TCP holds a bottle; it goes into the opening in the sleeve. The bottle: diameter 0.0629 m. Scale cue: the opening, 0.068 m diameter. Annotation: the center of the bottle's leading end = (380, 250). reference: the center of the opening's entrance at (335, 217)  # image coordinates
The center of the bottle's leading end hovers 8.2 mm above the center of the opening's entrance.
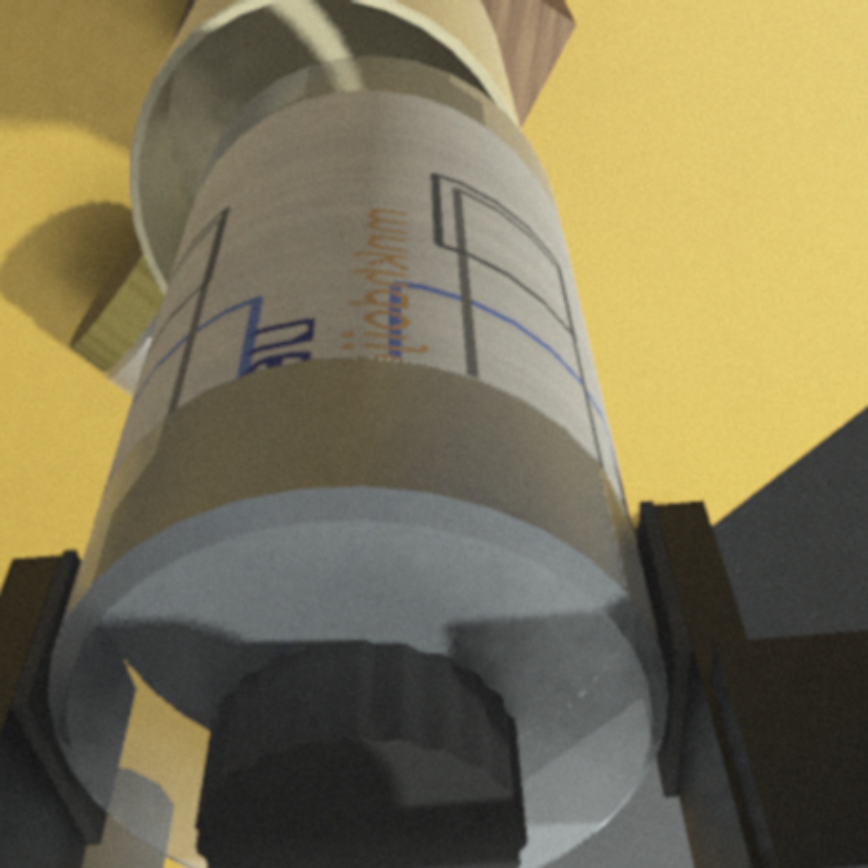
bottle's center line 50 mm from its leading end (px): (375, 406)
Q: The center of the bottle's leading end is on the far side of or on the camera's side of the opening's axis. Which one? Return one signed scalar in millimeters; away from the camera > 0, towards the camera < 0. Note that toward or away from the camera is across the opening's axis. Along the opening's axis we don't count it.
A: 2
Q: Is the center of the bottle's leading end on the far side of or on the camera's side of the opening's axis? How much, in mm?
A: far side, 2 mm
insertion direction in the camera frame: [-0.06, -0.69, 0.72]
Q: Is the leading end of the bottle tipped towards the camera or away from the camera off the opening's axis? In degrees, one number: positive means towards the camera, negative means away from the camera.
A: 3
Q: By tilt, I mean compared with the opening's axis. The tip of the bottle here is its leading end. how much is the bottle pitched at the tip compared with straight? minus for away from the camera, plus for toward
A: +3°
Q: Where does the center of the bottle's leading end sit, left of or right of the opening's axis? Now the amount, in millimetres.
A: right, 8 mm
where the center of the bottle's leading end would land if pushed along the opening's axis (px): (380, 232)
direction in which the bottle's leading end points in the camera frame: [-0.05, -0.72, 0.69]
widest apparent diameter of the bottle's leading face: 343 px
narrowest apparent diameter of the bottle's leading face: 325 px
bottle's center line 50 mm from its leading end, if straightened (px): (377, 391)
